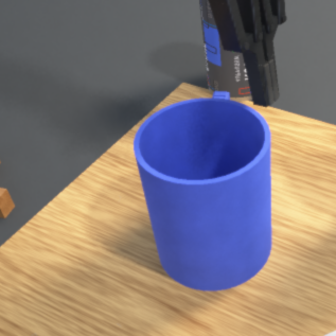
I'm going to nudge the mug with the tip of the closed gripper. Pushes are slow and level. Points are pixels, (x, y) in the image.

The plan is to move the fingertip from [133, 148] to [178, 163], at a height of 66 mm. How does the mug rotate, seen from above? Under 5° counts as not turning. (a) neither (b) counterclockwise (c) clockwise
a
